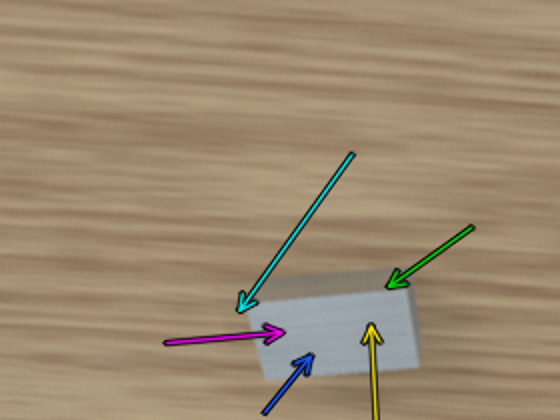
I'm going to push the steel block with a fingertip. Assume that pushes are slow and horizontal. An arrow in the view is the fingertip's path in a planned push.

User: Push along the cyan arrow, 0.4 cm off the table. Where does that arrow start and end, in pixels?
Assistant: From [352, 154] to [239, 310]

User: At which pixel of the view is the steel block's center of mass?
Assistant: [337, 322]

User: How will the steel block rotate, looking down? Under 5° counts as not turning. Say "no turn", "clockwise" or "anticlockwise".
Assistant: anticlockwise
